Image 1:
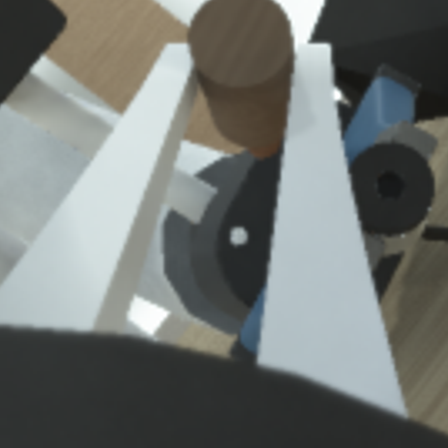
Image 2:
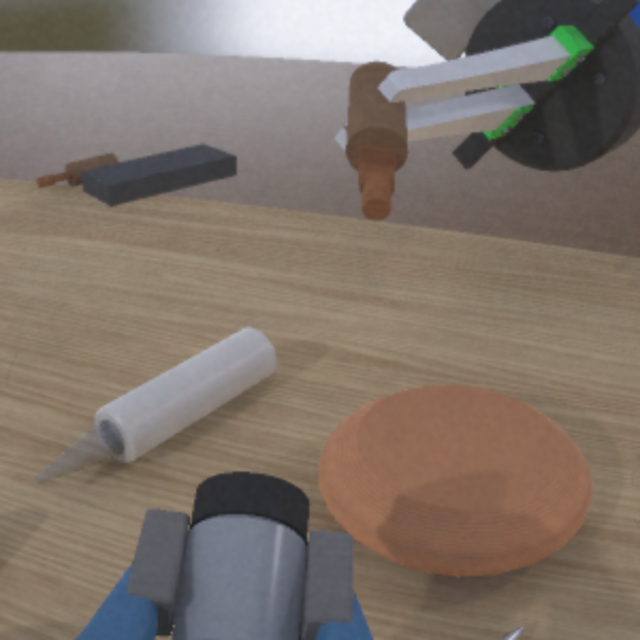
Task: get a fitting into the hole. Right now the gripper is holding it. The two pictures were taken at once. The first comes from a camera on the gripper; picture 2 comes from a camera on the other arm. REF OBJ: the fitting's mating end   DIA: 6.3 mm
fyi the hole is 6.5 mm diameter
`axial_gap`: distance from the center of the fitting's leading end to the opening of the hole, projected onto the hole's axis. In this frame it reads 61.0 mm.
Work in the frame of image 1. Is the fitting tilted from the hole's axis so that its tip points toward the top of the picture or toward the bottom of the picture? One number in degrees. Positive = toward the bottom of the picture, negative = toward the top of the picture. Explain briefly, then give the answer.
Tip at (262, 141)
50 mm back along its center line: (240, 38)
If it were straight, that would be at (240, 38)
The difference has a component of 0.0 px toward the top of the picture
At about 6.84 px/mm, that's 0.0 / 6.84 = 0.0 mm
Its tail end leans asin(0.0 / 50) = 0° that way
So: 0

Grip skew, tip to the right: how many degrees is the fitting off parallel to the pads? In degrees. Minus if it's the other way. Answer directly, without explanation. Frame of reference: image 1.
0

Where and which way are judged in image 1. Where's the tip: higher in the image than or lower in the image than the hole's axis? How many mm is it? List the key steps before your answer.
Tip at (262, 141), hole at (390, 185)
Gap along the axis ≈ 61.0 mm
Pushed straight in, it lands at (279, 217)
Its miss has a component of 32.6 px toward the bottom of the picture
Scale that way ≈ 4.33 px/mm
Offset = 32.6 / 4.33 = 7.5 mm
So: 7.5 mm lower

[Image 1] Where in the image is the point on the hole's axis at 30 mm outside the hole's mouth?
(396, 148)

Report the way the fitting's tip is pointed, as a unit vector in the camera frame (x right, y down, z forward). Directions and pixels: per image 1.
[-0.01, 0.33, 0.95]

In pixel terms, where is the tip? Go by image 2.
(376, 210)

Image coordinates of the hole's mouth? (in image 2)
(252, 501)

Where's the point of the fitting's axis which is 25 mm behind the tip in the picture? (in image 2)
(376, 141)

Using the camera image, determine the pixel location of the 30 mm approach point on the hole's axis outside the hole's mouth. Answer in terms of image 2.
(269, 370)

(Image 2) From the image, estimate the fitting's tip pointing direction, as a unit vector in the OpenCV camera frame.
[-0.08, 0.72, -0.68]

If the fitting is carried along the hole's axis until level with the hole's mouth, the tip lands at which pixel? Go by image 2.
(371, 458)
